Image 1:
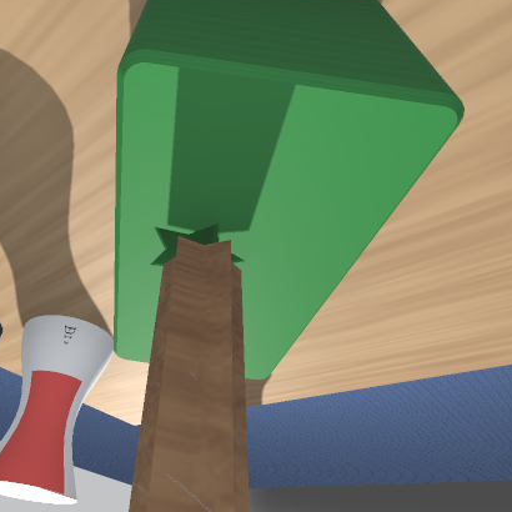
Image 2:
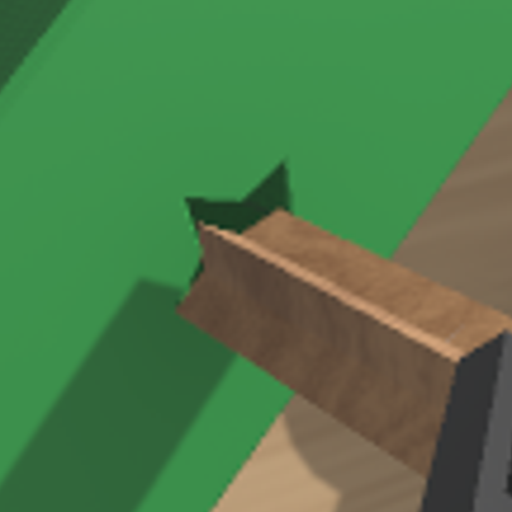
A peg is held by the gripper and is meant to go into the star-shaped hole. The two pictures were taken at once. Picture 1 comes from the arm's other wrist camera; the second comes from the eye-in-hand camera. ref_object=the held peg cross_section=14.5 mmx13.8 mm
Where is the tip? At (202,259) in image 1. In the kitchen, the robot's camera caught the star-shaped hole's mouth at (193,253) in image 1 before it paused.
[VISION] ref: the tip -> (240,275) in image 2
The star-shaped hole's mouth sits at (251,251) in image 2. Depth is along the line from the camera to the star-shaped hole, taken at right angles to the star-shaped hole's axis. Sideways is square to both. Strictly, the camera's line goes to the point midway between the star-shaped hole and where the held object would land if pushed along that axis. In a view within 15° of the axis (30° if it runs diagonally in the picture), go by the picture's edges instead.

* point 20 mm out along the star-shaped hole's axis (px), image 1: (185,354)
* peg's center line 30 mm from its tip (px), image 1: (192,450)
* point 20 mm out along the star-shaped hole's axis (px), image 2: (357,308)
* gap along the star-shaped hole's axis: 3.3 mm
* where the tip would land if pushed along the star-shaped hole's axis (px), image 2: (225,266)
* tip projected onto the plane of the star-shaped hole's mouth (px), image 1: (203,245)

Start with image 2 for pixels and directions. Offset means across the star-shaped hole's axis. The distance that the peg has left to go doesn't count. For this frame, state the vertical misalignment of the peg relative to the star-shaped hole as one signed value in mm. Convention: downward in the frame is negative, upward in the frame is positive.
-2.6 mm

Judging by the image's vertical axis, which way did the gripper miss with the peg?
Down

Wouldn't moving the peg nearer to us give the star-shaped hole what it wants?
No

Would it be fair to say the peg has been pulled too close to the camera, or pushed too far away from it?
pulled

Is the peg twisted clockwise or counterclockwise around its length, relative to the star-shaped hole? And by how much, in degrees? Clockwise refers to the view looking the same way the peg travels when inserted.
clockwise, 11°

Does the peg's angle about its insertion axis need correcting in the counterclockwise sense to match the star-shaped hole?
Yes.

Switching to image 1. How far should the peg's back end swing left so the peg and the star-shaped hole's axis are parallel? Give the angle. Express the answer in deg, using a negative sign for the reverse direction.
0
